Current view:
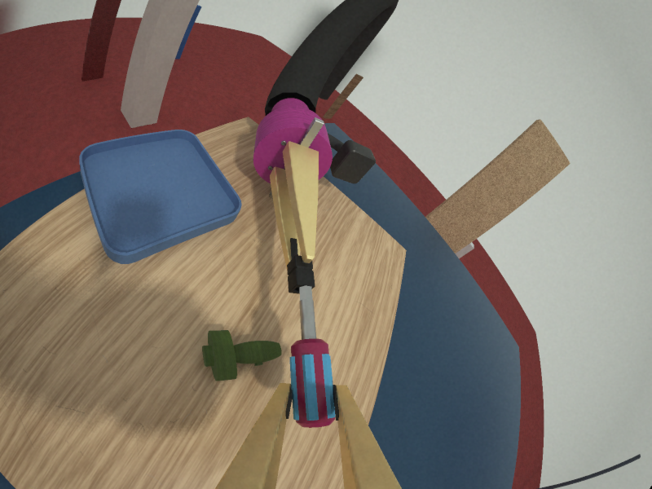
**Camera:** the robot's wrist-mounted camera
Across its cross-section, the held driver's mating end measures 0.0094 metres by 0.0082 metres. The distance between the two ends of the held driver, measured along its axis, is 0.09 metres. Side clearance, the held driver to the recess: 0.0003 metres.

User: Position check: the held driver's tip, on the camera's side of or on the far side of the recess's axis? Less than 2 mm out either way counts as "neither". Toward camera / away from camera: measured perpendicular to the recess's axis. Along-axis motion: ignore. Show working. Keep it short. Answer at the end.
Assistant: Tip at [305, 287], recess at [301, 289]
Gap along the axis ≈ 0.4 mm
Pushed straight in, it lands at [305, 286]
Its miss has a component of 2.7 px towards the camera
Scale that way ≈ 0.55 px/mm
Offset = 2.7 / 0.55 = 4.9 mm
=> Camera's side
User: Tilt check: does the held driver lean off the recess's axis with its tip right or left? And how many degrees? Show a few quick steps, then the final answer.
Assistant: Tip at [305, 287]
50 mm back along its center line: [310, 361]
If it were straight, that would be at [312, 361]
The difference has a component of 2.1 px left
At about 1.64 px/mm, that's 2.1 / 1.64 = 1.3 mm
Its back end leans asin(1.3 / 50) = 1° that way, so its tip points right
=> 1° right
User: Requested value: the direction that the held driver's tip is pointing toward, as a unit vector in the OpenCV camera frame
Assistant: [-0.08, -0.85, 0.53]
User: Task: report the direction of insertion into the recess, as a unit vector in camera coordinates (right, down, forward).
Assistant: [-0.11, -0.84, 0.53]
